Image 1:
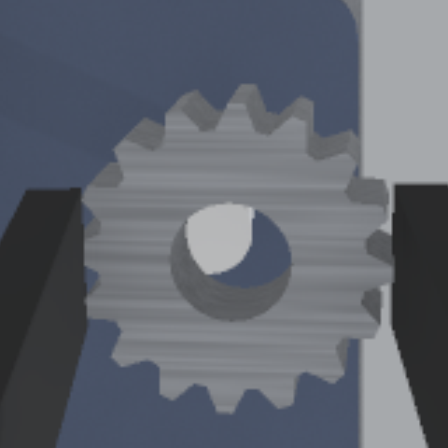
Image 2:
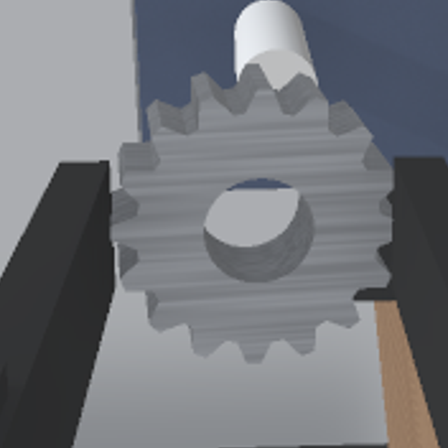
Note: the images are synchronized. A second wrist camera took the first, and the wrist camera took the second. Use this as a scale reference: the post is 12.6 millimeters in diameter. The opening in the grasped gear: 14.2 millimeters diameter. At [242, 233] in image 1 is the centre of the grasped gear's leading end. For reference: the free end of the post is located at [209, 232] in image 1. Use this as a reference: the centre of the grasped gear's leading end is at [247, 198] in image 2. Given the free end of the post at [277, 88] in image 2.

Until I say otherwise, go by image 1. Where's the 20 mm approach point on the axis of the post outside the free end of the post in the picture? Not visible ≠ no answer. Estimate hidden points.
[203, 272]
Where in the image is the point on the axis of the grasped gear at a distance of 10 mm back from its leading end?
[233, 256]
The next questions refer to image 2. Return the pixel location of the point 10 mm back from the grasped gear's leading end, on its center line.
[256, 224]
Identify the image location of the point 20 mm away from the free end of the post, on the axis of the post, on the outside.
[283, 125]
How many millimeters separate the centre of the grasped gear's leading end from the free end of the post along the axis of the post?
29 mm
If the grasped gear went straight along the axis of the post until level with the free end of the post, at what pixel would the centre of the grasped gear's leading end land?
[244, 136]
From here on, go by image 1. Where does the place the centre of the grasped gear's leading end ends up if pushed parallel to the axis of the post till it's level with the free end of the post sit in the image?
[244, 180]
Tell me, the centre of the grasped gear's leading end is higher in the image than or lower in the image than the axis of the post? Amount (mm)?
Higher, 8 mm
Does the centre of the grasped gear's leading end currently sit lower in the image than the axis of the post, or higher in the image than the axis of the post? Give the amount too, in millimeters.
Higher, 8 mm
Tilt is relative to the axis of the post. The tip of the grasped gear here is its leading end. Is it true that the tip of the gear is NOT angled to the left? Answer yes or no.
yes
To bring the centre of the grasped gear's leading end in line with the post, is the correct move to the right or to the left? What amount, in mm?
Left, 5 mm
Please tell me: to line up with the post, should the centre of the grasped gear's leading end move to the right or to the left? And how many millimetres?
Left, 5 mm
